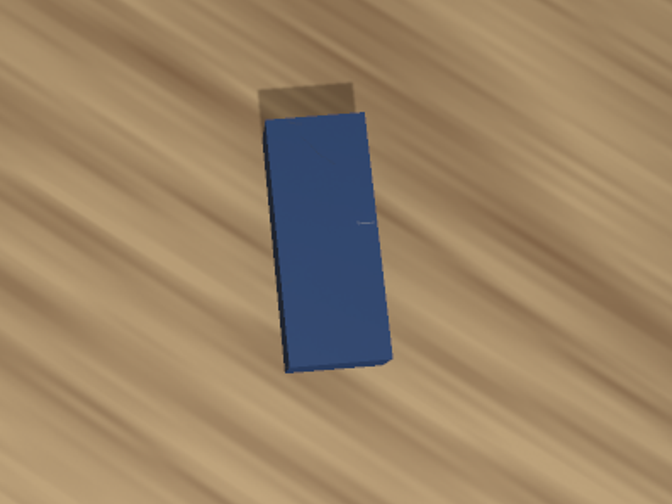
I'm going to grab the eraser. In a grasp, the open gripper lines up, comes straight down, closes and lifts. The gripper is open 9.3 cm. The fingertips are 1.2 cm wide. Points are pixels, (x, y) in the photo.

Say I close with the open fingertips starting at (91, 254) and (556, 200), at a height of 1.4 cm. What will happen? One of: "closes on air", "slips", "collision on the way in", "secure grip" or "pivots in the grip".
closes on air
